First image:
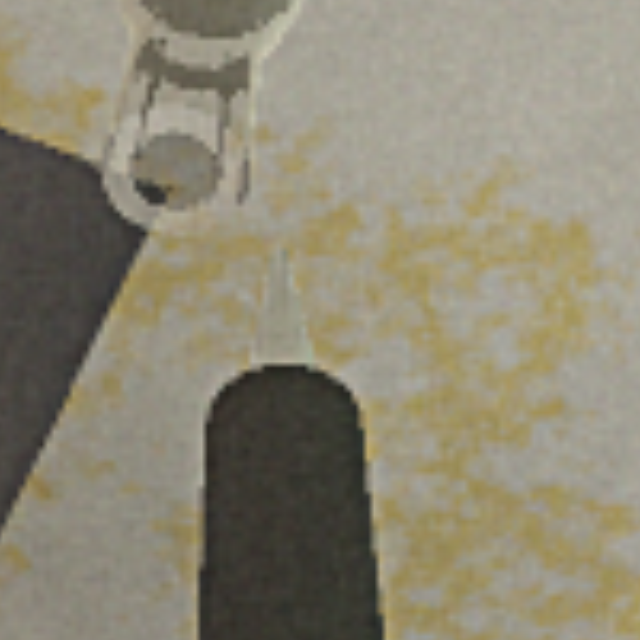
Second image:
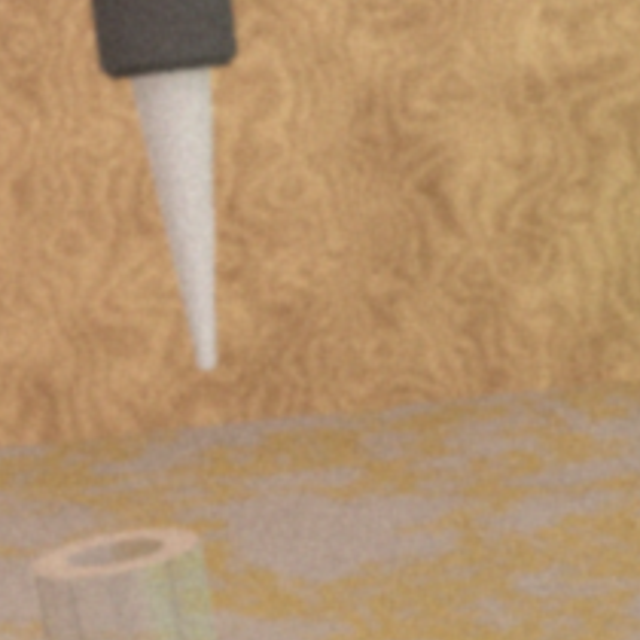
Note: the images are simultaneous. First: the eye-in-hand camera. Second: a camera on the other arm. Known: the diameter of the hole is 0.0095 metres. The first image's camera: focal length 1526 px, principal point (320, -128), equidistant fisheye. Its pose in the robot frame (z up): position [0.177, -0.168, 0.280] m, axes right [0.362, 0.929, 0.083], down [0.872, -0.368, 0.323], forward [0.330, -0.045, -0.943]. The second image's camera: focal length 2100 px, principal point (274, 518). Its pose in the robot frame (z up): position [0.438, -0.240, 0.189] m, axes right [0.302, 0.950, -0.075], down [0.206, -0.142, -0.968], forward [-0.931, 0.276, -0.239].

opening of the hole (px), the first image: (174, 171)
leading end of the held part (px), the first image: (279, 252)
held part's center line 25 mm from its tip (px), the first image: (283, 407)
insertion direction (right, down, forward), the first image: [0.00, -0.32, 0.95]
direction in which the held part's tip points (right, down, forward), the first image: [-0.04, -0.29, 0.96]
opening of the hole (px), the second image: (115, 552)
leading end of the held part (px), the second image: (207, 367)
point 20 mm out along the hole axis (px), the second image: (77, 342)
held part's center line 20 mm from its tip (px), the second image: (179, 147)
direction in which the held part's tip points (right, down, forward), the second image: [0.12, 0.97, 0.20]
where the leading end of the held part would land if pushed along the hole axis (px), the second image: (235, 535)
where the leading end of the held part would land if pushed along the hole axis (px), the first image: (282, 170)
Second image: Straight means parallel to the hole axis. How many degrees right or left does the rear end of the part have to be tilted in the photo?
2° left.
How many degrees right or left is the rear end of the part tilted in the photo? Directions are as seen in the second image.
2° right.
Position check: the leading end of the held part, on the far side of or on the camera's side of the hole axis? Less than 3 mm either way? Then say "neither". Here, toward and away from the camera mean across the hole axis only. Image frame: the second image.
neither
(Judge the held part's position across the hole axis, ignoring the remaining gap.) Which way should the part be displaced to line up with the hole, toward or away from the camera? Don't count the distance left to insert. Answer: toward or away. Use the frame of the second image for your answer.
away
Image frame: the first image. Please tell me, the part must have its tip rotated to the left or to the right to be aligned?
To the right.
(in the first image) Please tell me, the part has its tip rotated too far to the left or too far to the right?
Too far to the left.
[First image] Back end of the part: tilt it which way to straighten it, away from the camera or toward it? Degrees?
Away from the camera, 2°
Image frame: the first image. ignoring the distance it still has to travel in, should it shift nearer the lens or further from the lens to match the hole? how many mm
further from the lens, 1.6 mm
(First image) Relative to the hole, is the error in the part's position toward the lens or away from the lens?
Toward the lens
